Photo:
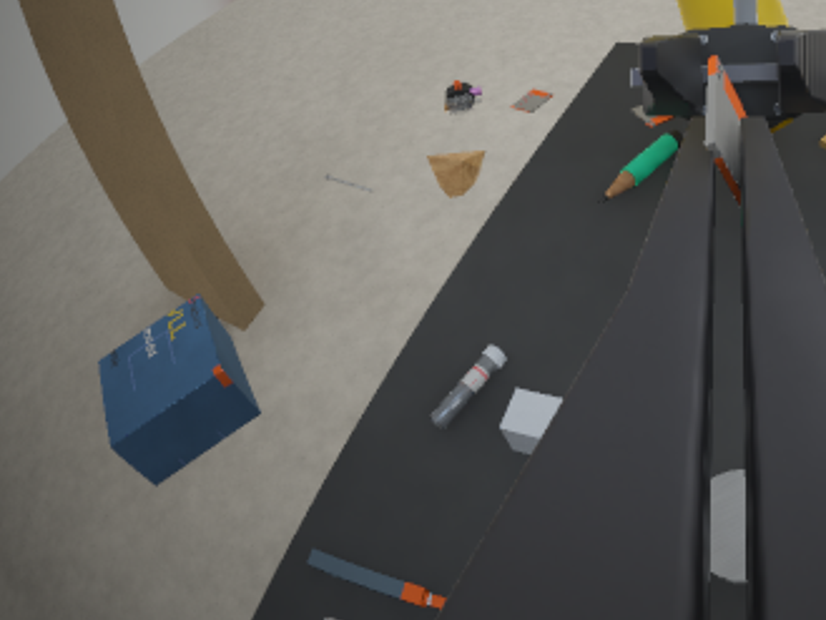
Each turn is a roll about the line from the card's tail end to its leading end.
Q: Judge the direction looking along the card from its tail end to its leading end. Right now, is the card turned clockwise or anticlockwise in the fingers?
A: Anticlockwise

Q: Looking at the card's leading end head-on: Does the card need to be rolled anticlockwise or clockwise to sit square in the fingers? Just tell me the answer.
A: Anticlockwise

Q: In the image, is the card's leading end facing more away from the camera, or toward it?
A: Away

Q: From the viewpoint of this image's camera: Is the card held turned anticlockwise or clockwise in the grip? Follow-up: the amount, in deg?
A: Anticlockwise, 22°

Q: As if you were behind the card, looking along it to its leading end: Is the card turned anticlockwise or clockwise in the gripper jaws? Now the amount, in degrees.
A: Anticlockwise, 22°
